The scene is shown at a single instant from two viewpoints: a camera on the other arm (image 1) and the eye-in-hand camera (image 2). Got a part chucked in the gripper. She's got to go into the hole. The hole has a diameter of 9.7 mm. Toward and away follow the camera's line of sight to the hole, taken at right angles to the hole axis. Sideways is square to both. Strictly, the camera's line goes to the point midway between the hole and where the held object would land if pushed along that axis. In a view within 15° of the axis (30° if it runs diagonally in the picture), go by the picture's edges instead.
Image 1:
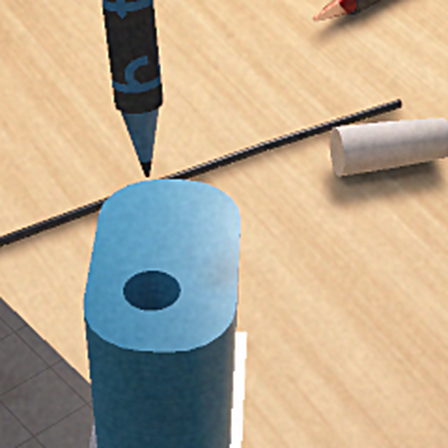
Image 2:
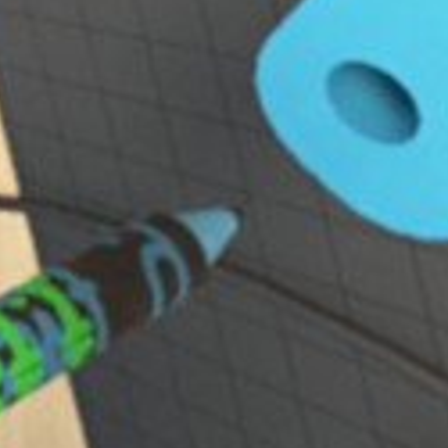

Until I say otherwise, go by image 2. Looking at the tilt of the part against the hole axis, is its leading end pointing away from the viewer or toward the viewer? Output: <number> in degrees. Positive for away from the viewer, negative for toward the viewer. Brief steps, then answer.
Leading end at (243, 210)
30 mm back along its center line: (49, 323)
If it were straight, that would be at (45, 377)
The difference has a component of 31.1 px toward the viewer
At about 6.23 px/mm, that's 31.1 / 6.23 = 5.0 mm
Its tail end leans asin(5.0 / 30) = 10° that way, so its leading end points away from the viewer
Answer: 10

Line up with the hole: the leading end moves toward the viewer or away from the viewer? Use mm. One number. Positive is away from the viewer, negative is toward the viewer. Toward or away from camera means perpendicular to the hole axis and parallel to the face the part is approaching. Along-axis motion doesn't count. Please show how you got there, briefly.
Image 2: leading end at (243, 210), hole at (371, 102)
Image 1: leading end at (147, 176), hole at (151, 290)
Let g be the gap along the axis, d the offset away from image 2's camera, and s the offset downward in image 2
s ≈ 0.0 mm
In image 2 it looks 16.1 mm out along the axis: 0.66 g + 0.75 d = 16.1
In image 1 it looks 17.4 mm out along the axis: 0.72 g - 0.69 d - 0.1 s = 17.4
Solving: g = 24.3 mm, d = 0.1 mm
Answer: -0.1

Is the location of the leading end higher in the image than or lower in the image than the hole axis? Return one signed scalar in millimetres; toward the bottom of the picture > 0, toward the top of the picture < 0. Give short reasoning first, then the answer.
Leading end at (243, 210), hole at (371, 102)
Gap along the axis ≈ 24.2 mm
Pushed straight in, it lands at (371, 102)
Its miss has a component of 0.4 px toward the top of the picture
Scale that way ≈ 11.1 px/mm
Offset = 0.4 / 11.1 = 0.0 mm
Answer: 0.0

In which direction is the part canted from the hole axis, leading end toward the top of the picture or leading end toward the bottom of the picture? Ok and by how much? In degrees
down, 5°
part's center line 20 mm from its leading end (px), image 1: (133, 51)
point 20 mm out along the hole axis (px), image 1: (148, 198)
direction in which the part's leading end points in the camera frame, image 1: [0.08, 0.79, 0.61]
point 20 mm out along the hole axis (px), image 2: (268, 190)
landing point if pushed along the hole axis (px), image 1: (151, 290)

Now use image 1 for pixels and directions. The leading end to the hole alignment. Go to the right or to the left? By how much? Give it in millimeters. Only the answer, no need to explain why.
0.0 mm

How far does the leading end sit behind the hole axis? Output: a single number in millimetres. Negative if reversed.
0.0
